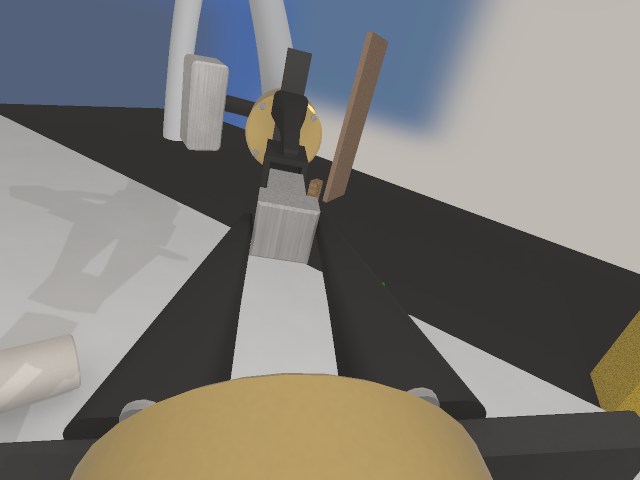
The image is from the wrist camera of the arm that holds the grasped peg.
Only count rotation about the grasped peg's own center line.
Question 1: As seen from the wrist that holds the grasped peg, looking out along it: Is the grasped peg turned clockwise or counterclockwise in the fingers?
clockwise
